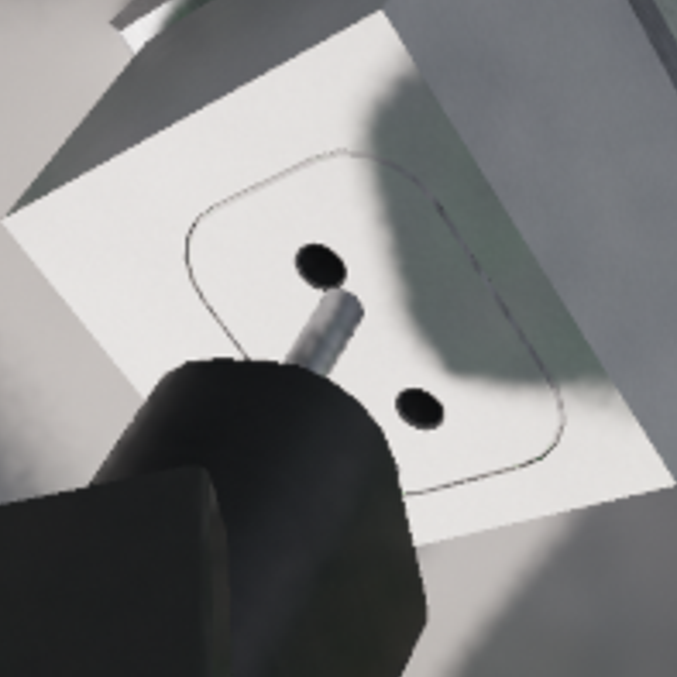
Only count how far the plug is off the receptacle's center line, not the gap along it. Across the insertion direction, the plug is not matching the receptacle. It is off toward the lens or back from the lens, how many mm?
Toward the lens, 5.8 mm.

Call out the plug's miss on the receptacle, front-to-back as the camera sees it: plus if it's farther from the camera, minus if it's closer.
-5.8 mm

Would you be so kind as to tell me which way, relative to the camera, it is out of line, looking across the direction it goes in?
Toward the camera

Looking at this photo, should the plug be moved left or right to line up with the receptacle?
It should be moved left.

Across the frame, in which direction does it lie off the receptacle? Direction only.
right

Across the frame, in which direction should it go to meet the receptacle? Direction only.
left

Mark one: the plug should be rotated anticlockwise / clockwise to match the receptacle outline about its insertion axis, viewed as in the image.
anticlockwise

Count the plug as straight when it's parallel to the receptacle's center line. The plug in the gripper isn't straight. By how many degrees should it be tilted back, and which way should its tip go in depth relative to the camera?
3°, tip toward the camera

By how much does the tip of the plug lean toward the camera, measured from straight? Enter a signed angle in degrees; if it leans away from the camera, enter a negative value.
-3°

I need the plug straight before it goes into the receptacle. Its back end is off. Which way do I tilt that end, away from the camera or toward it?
Away from the camera.
